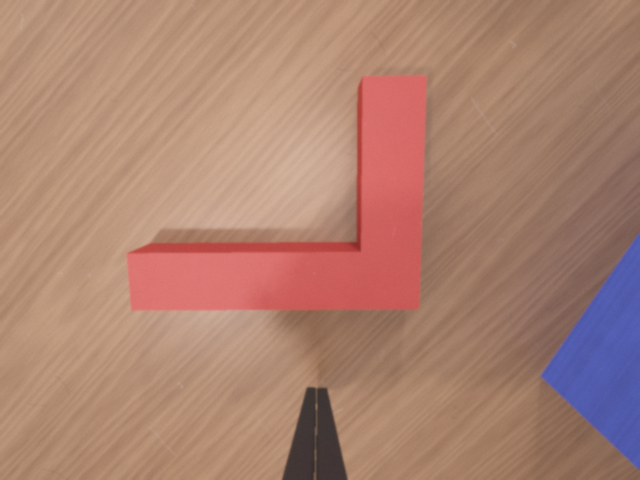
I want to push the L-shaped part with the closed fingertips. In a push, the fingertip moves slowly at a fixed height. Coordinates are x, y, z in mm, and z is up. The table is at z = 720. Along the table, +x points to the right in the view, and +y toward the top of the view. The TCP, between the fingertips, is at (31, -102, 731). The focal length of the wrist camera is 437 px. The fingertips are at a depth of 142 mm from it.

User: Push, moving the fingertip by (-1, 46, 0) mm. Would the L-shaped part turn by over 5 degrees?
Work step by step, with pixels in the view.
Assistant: The push goes from (316, 398) to (312, 260).
In the view, it goes mostly up.
The center of mass is at (316, 236).
The push's line passes through the center of mass.
Pushing up, through the center of mass, slides it with almost no turn.
Answer: No

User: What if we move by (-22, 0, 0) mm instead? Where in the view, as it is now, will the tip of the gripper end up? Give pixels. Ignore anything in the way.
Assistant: (248, 398)
